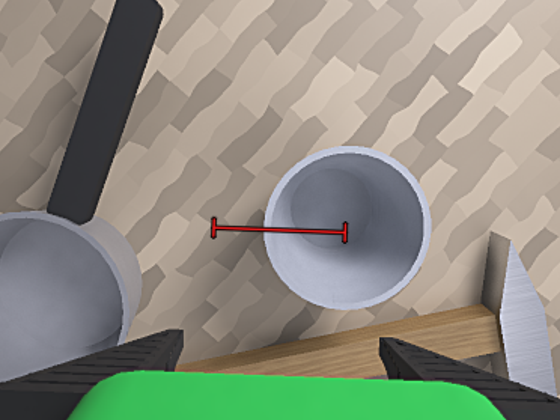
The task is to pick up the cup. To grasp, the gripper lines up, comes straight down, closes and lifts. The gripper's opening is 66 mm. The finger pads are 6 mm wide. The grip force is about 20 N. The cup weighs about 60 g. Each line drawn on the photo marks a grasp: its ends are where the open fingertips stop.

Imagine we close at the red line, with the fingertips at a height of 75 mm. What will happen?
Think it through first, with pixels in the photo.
Open fingertips: (213, 227) and (345, 232)
Way in: clear.
Between the pads: nothing. They close 3 mm short of it.
Answer: The fingers miss it, and close on air.
